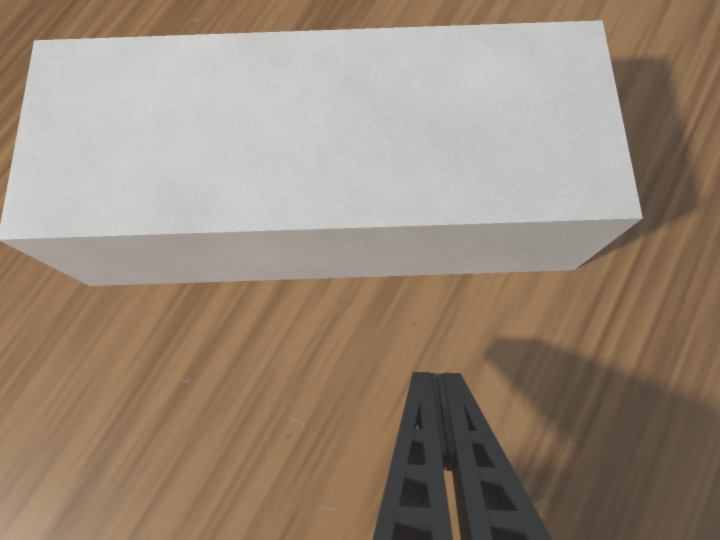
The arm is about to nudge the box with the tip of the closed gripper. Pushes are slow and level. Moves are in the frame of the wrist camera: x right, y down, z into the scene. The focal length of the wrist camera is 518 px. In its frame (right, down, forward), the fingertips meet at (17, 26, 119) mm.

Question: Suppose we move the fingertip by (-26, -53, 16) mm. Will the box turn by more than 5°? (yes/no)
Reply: no
